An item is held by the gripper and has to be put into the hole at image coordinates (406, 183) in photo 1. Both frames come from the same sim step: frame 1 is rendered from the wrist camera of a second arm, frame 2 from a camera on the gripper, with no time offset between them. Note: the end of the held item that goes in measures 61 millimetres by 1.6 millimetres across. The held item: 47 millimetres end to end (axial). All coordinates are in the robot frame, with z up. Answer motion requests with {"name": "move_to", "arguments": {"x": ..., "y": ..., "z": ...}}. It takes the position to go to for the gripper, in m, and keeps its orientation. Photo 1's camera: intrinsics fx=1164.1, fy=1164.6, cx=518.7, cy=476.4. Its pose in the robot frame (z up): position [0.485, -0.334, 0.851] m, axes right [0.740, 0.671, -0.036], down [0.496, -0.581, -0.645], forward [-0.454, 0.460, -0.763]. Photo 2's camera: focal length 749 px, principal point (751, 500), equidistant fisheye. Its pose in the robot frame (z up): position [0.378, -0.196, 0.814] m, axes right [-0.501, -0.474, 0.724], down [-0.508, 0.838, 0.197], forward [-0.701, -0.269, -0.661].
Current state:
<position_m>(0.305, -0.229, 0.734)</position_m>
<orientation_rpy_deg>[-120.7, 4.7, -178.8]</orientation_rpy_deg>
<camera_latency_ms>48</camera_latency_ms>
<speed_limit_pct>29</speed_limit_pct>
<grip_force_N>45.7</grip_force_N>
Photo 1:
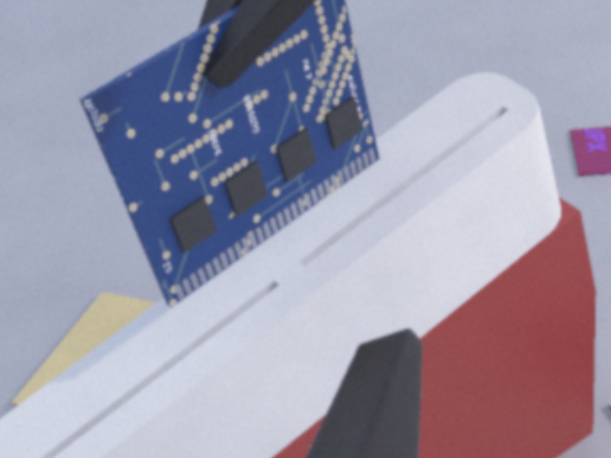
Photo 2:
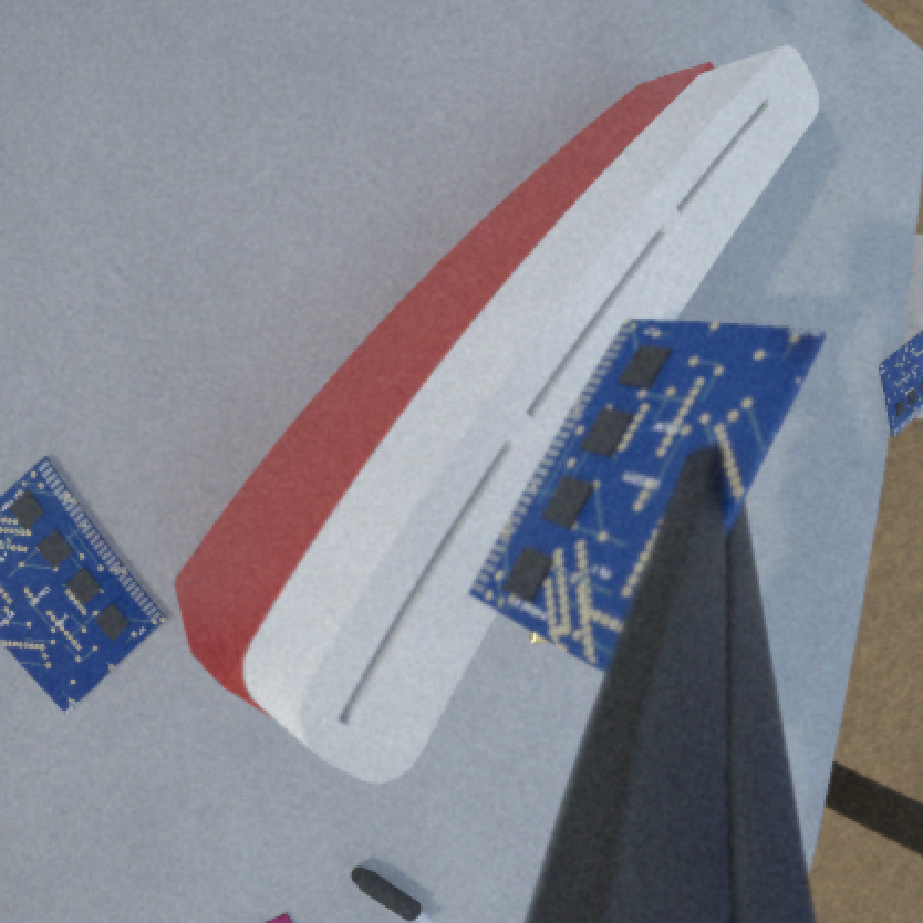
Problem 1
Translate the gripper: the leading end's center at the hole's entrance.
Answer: {"name": "move_to", "arguments": {"x": 0.312, "y": -0.198, "z": 0.731}}
